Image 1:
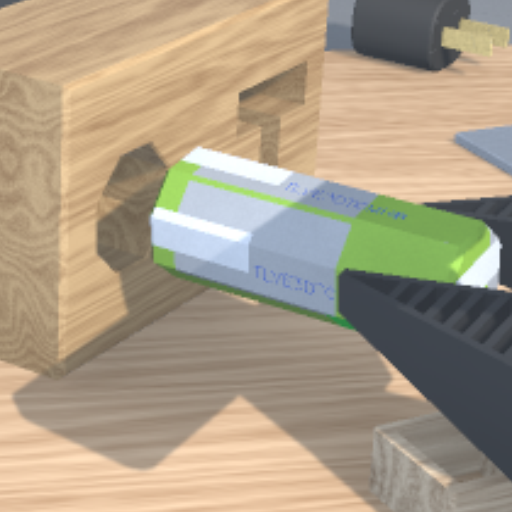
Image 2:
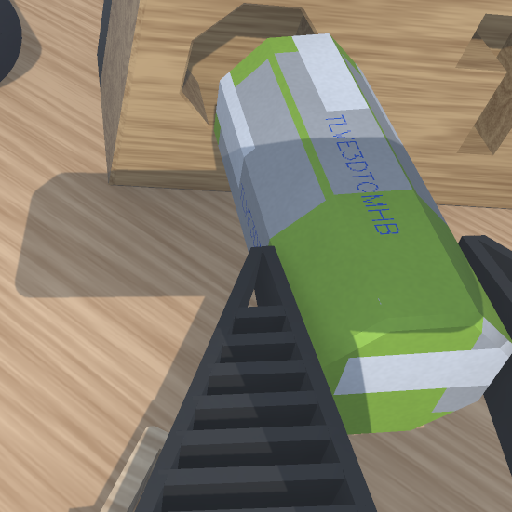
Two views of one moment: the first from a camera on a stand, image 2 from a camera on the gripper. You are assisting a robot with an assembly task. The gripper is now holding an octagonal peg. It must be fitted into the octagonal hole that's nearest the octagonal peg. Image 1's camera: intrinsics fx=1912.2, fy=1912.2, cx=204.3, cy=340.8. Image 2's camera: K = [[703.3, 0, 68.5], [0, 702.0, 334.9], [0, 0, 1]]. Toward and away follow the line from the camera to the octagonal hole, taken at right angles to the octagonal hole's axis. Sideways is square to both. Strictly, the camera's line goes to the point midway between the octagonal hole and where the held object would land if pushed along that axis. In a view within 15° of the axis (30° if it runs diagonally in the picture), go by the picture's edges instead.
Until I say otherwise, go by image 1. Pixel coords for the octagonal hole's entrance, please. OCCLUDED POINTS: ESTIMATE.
[134, 209]
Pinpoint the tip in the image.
[181, 211]
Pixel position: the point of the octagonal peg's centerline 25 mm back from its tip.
[279, 238]
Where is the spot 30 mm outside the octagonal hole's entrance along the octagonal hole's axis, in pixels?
[248, 242]
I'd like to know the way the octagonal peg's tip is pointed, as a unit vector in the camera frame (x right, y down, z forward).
[-0.85, -0.27, 0.46]
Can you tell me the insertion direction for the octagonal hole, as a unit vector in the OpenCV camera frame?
[-0.84, -0.27, 0.47]
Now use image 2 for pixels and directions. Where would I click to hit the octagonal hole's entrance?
[252, 72]
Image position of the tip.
[283, 97]
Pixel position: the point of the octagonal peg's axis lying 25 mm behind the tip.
[315, 175]
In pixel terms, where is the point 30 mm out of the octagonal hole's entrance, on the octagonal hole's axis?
[281, 160]
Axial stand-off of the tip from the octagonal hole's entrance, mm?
9.8 mm
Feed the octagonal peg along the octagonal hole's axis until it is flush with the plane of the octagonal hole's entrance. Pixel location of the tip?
[273, 71]
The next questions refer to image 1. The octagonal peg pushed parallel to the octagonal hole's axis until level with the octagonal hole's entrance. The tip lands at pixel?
[145, 200]
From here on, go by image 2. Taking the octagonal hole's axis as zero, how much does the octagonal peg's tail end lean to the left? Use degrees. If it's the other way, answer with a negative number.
-0.9
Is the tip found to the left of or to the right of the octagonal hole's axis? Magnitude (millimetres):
4.1 mm right
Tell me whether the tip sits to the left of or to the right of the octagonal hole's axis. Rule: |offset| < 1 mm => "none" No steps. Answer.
right
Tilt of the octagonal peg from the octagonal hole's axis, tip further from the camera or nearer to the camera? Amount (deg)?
0.5° nearer
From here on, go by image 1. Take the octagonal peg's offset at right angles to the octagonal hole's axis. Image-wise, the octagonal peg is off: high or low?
High
